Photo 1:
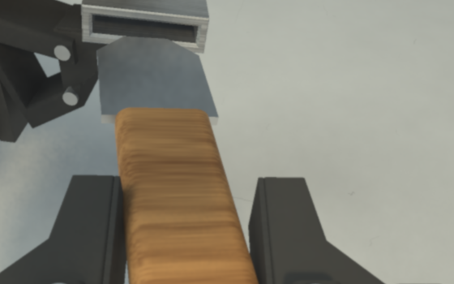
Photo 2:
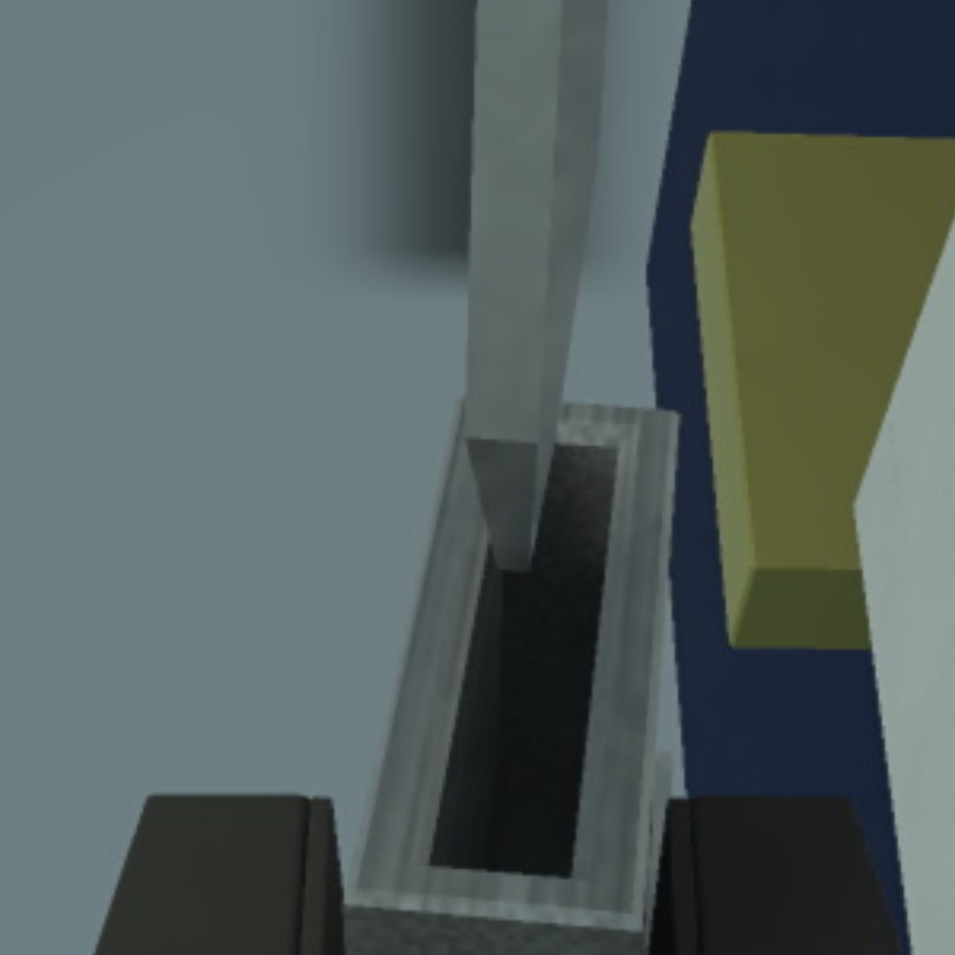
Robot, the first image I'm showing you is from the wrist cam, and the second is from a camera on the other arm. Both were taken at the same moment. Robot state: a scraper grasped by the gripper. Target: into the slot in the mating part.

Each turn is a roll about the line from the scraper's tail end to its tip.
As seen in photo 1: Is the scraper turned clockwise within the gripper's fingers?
Yes

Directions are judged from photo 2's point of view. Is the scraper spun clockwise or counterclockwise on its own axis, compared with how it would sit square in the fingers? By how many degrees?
Clockwise, 8 degrees
